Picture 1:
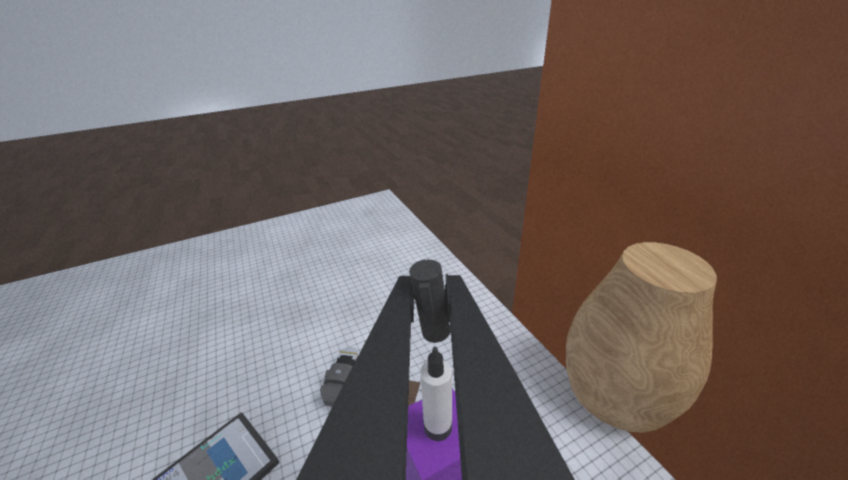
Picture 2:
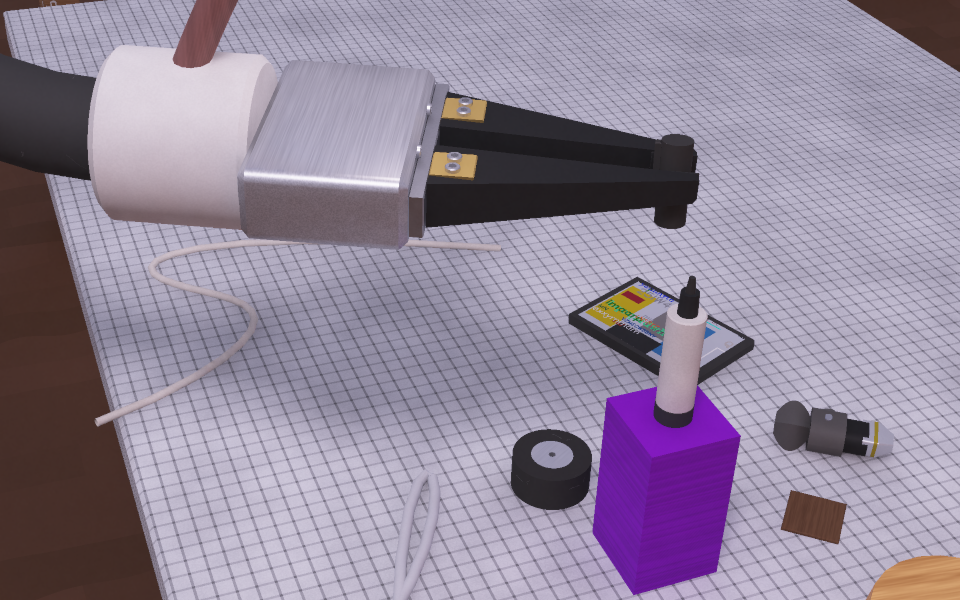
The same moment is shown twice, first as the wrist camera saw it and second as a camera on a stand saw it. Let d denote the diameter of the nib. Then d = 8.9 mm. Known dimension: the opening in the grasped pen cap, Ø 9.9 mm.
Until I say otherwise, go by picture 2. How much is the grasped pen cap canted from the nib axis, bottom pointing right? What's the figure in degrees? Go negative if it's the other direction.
1
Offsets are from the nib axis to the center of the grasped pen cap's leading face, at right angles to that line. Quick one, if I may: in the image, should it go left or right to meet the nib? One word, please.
right
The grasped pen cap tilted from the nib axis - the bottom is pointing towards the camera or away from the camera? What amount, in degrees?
towards, 5 deg
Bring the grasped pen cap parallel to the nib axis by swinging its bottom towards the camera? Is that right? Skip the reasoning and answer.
no
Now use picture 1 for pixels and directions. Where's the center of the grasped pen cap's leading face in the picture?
(436, 331)
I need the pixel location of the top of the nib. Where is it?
(435, 348)
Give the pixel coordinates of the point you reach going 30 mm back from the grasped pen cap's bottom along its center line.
(427, 280)
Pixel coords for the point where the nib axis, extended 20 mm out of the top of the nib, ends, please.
(434, 320)
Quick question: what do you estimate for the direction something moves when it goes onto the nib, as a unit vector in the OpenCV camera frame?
[0.04, 0.83, 0.55]
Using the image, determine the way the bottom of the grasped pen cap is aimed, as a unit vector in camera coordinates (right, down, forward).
[0.13, 0.82, 0.56]
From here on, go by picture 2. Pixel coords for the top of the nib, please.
(692, 277)
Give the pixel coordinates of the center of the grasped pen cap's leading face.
(669, 222)
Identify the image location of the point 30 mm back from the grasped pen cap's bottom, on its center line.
(676, 153)
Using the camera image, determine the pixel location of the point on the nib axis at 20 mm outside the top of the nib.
(698, 235)
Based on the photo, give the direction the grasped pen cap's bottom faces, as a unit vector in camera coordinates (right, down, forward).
[-0.02, 0.88, 0.48]
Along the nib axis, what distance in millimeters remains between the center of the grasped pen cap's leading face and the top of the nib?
25.6 mm
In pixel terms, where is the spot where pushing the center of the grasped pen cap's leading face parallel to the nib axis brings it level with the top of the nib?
(662, 276)
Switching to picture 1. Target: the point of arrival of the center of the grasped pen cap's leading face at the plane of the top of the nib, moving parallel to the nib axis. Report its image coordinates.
(437, 368)
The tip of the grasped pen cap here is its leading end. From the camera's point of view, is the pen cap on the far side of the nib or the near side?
The near side
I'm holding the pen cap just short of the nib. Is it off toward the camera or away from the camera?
It's off toward the camera.
